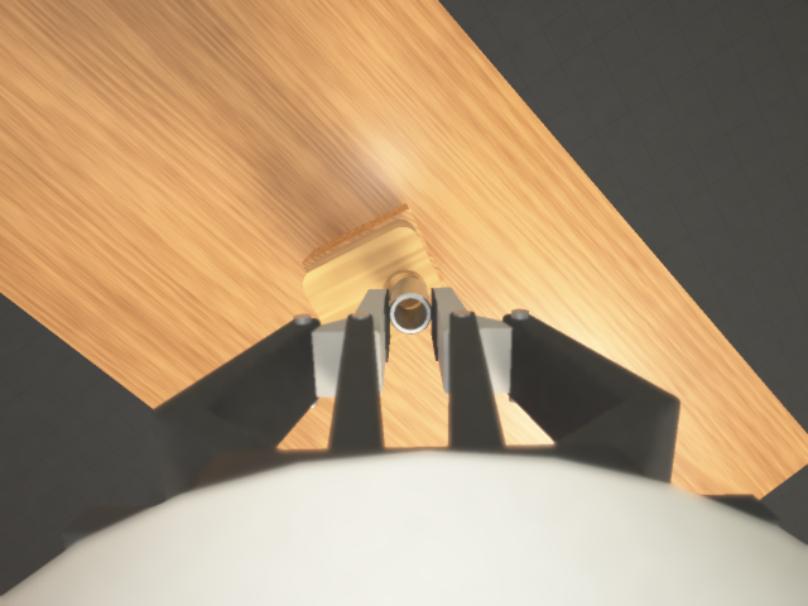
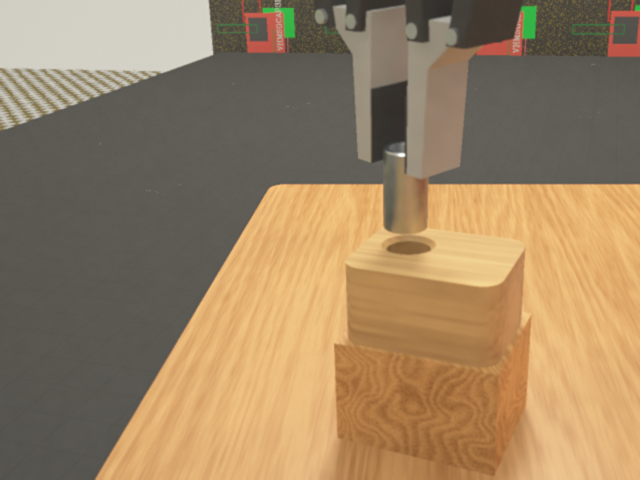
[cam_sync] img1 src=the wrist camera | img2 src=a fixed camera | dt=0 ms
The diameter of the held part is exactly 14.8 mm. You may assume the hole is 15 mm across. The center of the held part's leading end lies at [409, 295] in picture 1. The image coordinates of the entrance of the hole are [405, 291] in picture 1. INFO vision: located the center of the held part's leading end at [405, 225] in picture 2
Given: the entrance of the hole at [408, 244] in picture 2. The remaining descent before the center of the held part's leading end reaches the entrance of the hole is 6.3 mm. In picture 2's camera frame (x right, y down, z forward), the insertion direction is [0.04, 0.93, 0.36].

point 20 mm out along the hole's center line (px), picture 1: [407, 305]
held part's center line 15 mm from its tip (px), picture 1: [410, 305]
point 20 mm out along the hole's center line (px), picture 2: [408, 187]
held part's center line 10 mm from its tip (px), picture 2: [405, 198]
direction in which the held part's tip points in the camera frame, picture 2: [0.03, 0.92, 0.40]
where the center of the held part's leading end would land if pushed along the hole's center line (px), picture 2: [405, 243]
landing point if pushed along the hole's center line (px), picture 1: [409, 291]
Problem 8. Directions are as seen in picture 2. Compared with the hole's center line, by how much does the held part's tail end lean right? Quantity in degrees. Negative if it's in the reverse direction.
1
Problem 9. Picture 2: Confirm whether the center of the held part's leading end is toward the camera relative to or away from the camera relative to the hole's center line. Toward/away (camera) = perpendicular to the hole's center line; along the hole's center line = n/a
away
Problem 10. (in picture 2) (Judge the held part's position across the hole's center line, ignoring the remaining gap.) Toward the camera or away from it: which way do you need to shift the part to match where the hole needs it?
Toward
